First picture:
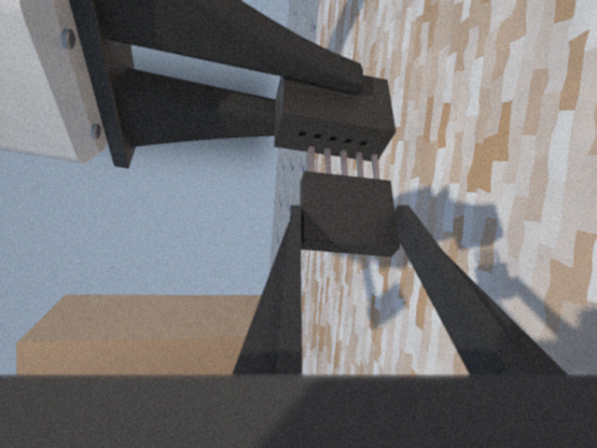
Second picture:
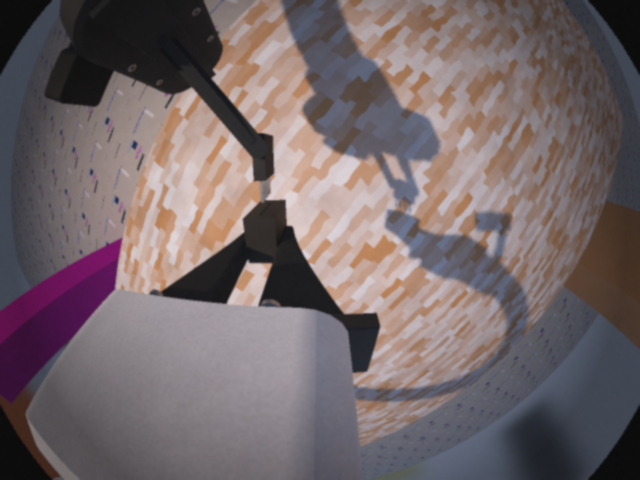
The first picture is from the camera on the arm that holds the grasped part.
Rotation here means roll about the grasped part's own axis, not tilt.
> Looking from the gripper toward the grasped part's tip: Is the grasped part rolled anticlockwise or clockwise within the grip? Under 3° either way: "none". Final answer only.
Clockwise
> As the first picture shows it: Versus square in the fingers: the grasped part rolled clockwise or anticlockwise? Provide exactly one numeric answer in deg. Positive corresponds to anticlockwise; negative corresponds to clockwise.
-10
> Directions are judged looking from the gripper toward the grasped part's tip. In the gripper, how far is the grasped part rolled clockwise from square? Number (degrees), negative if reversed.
10
